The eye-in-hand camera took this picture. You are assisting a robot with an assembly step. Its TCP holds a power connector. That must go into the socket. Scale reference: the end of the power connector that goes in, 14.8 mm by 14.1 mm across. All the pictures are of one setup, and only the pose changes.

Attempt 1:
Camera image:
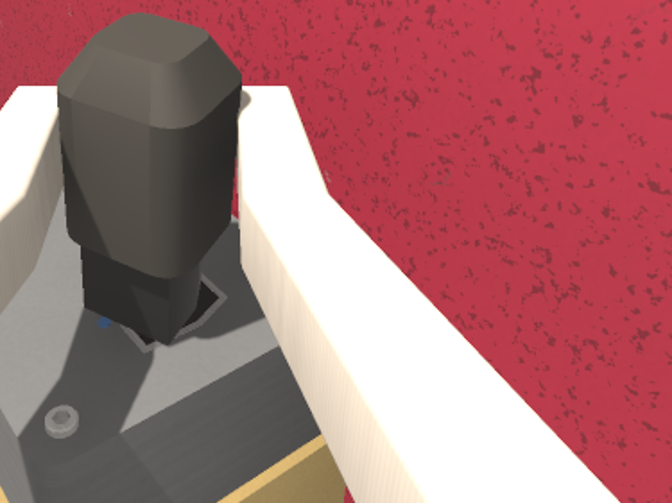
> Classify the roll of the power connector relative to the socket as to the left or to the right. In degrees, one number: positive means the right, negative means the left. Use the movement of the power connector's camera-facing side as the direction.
+26.9

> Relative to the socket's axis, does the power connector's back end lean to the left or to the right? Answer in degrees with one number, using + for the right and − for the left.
+2.4

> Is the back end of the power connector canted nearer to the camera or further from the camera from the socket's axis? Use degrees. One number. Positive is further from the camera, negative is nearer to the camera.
-5.2
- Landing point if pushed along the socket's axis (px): (150, 302)

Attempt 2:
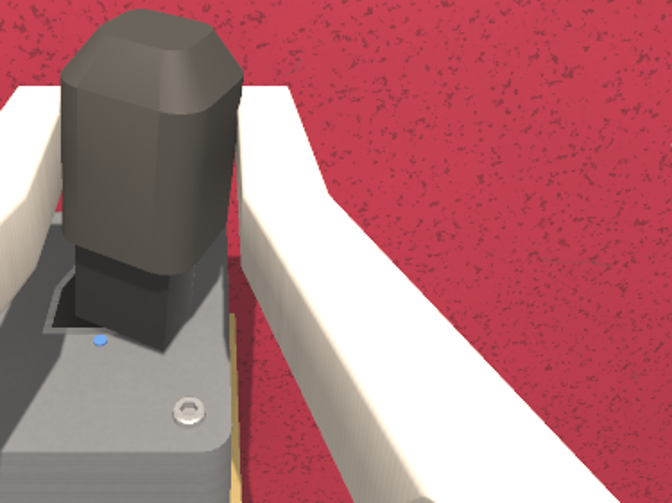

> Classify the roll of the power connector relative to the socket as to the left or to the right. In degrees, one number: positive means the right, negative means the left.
-24.2

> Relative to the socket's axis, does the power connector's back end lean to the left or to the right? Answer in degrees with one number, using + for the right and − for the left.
+4.9
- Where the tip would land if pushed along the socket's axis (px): (142, 311)

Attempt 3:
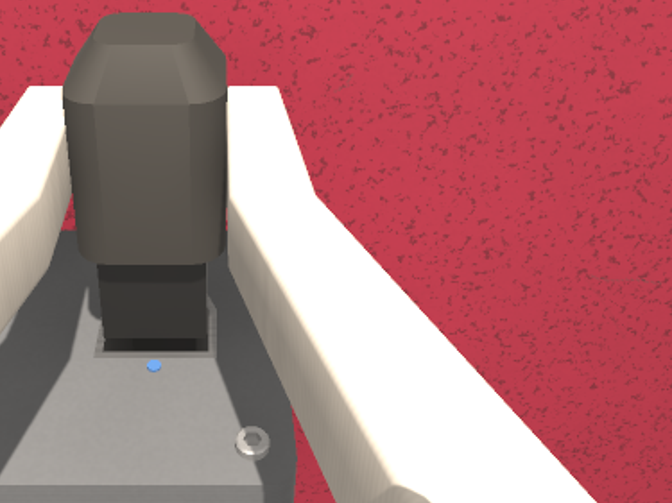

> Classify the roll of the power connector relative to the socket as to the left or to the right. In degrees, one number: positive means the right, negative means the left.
0.0

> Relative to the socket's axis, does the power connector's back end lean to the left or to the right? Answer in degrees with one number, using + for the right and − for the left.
0.0

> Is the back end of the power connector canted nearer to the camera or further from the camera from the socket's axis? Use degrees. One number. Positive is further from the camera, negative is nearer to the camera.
0.0
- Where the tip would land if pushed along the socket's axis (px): (158, 317)

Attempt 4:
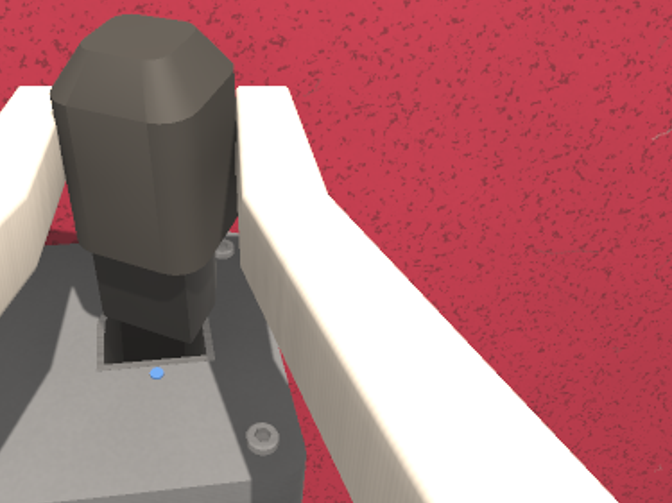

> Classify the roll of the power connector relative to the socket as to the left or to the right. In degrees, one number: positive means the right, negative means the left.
-31.7

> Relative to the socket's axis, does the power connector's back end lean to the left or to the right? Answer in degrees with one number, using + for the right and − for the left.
-3.2

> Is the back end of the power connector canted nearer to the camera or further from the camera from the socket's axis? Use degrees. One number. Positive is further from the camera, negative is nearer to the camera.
-3.1
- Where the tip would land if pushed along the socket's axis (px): (169, 324)
